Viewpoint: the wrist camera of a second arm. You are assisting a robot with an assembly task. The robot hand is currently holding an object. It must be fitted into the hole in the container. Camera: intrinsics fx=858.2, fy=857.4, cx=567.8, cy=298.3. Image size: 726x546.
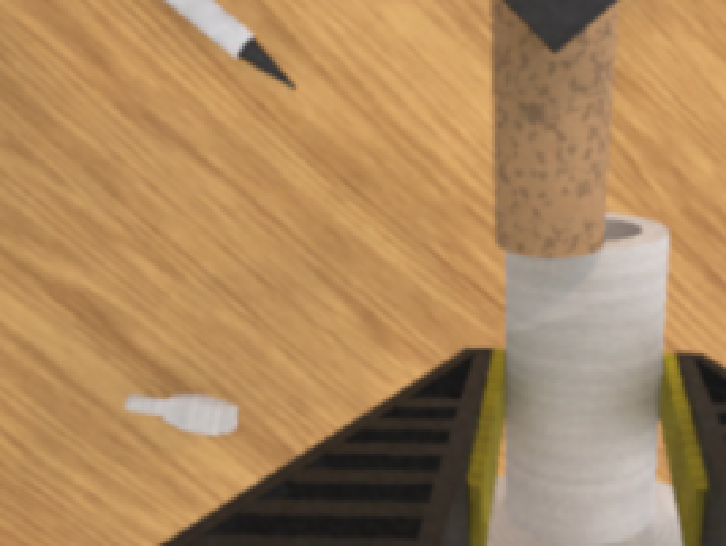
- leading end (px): (549, 242)
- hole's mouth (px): (586, 228)
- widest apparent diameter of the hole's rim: 111 px
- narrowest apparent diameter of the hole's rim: 24 px
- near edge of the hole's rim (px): (587, 241)
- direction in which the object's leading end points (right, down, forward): [-0.03, 0.95, 0.32]
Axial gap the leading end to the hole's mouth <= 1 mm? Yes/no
yes
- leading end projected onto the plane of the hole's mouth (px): (549, 245)
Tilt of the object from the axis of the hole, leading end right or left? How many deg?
left, 1°
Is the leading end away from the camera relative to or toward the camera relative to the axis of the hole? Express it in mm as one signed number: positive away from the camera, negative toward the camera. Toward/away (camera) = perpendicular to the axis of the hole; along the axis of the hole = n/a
-10
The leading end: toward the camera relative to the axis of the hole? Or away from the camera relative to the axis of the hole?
toward
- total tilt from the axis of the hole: 2°
